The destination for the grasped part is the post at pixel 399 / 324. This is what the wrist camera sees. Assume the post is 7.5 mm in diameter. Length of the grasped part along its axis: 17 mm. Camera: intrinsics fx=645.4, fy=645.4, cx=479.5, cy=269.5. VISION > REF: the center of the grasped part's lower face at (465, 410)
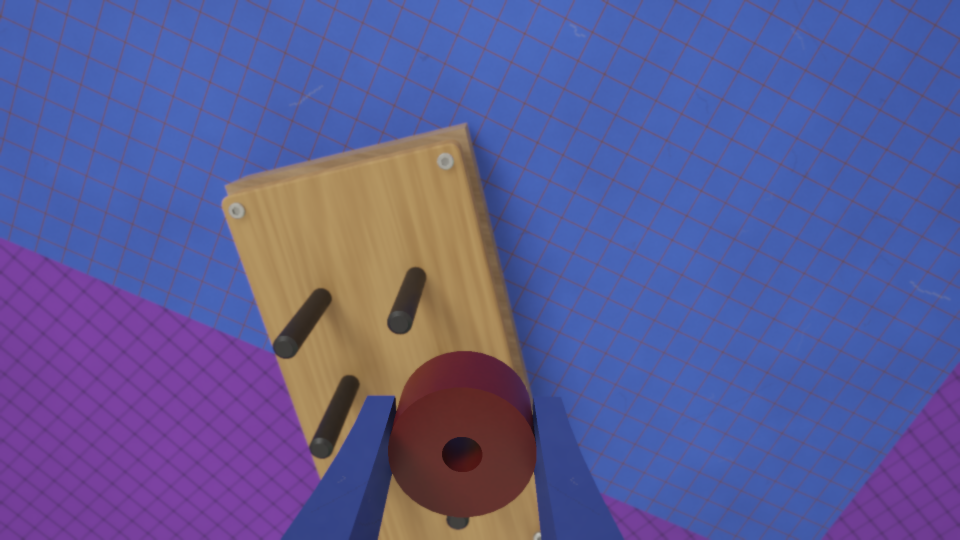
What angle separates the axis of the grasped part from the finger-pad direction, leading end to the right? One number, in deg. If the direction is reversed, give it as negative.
0
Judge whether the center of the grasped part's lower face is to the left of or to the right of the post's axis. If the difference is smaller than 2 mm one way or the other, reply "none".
Right
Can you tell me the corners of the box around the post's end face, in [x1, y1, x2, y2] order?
[390, 316, 408, 332]
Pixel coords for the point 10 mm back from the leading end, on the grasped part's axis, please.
(463, 434)
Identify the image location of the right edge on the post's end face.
(407, 326)
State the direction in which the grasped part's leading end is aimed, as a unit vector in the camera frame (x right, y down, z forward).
[0.01, -0.29, 0.96]
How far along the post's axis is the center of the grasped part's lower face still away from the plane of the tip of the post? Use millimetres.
45 mm
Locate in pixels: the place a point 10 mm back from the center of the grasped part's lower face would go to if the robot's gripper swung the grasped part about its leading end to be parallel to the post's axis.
(463, 435)
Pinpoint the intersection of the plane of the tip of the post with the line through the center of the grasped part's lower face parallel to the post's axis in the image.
(471, 331)
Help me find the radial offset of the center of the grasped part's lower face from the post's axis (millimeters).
21
